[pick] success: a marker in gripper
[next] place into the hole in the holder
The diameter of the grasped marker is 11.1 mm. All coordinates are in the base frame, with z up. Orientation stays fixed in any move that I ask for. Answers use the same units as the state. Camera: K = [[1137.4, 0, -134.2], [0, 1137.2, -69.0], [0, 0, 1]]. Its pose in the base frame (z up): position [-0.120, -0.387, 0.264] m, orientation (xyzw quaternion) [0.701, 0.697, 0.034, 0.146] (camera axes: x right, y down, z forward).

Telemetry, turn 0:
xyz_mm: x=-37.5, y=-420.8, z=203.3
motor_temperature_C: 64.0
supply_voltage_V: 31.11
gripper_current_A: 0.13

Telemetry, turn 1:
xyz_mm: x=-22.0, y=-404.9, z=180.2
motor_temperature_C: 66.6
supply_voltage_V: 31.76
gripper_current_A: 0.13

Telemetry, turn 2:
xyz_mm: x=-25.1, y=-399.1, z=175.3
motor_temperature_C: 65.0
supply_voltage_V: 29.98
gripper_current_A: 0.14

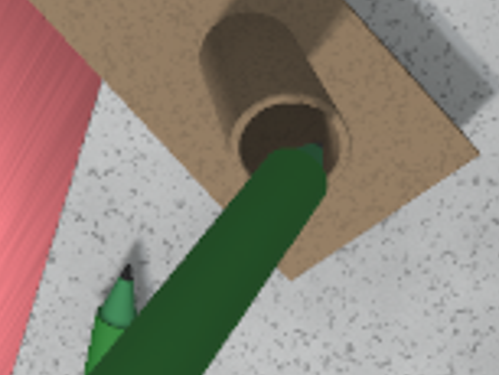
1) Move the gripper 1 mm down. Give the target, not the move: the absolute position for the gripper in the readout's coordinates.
x=-25.1, y=-399.1, z=174.3

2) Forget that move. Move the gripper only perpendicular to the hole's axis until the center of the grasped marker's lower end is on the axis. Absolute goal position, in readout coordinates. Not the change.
x=-22.9, y=-403.5, z=175.3
